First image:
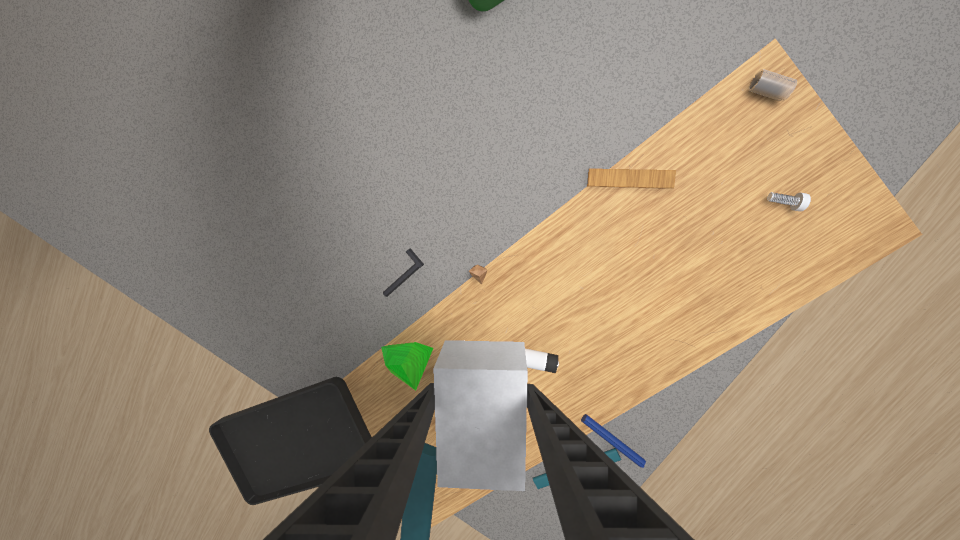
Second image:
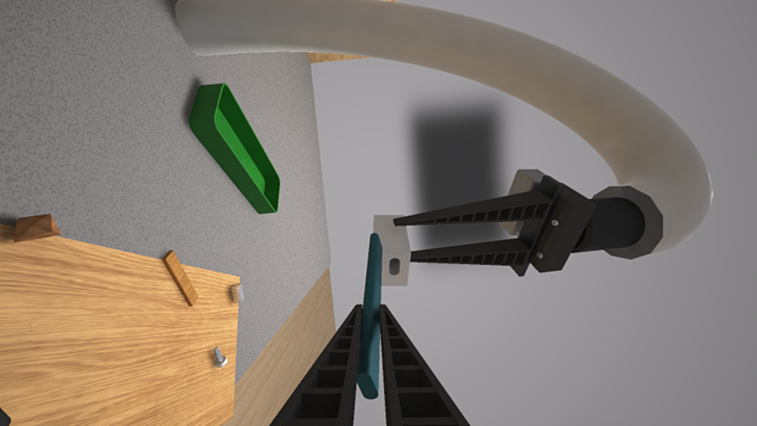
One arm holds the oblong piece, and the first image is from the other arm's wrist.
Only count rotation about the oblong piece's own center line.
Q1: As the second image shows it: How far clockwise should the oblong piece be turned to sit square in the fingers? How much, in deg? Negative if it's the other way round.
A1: 17
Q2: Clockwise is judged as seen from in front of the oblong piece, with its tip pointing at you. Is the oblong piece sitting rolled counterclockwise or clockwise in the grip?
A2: clockwise
